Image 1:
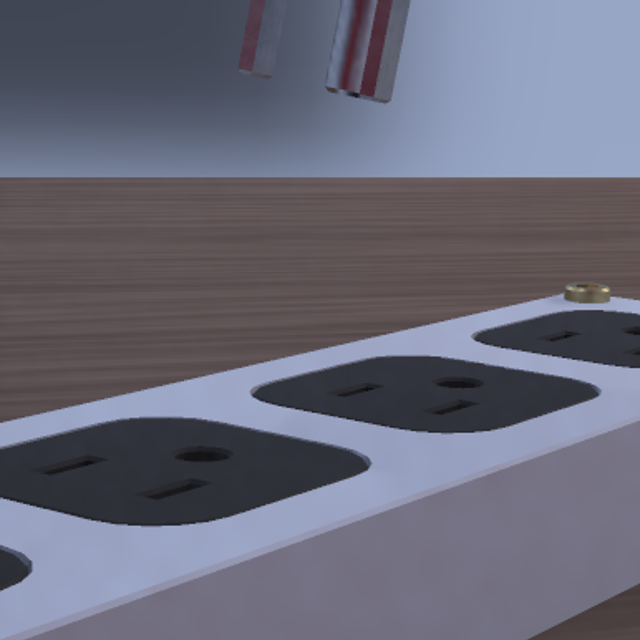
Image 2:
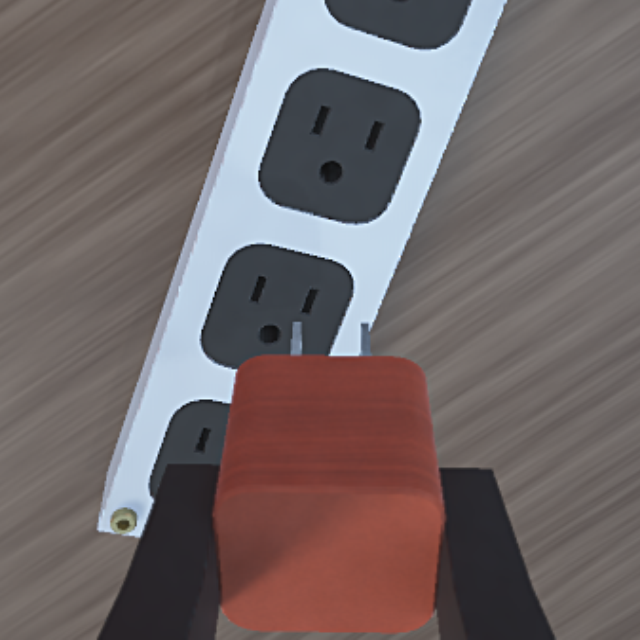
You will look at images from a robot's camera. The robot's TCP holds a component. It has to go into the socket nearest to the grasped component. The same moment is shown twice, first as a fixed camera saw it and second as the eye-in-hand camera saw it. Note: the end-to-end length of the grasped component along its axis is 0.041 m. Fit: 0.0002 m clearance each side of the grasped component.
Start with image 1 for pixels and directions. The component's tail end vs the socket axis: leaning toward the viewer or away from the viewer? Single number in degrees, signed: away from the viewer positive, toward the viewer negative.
4
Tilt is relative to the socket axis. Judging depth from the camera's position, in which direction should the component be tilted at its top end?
Toward the camera's position
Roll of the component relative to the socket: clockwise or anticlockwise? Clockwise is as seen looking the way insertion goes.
Anticlockwise
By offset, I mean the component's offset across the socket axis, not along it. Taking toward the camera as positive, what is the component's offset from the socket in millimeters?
9.8 mm
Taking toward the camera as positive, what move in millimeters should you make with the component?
-9.8 mm
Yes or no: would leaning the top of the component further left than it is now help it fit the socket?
yes
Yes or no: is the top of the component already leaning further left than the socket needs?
no
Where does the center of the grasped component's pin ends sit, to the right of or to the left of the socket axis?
Left
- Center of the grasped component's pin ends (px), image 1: (329, 92)
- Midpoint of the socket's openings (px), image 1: (428, 390)
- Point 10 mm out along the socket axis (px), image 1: (431, 302)
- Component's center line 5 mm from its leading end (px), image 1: (338, 43)
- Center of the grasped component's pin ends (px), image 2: (330, 355)
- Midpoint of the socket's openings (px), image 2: (277, 314)
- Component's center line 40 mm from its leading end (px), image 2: (328, 558)
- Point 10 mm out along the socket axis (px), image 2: (280, 340)
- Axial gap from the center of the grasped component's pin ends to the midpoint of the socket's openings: 33.2 mm
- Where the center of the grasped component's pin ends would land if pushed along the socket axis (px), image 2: (311, 264)
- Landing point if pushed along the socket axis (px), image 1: (322, 407)
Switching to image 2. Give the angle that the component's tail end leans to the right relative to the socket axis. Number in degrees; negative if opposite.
-9
